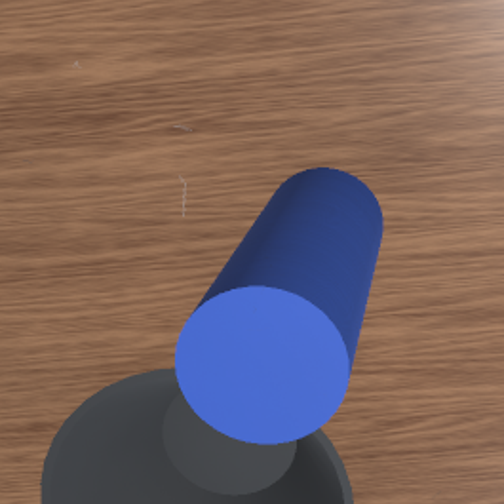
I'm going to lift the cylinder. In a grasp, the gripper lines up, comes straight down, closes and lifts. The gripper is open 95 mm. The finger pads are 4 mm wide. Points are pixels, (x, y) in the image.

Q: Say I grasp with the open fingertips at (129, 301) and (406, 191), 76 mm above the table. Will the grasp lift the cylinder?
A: No.
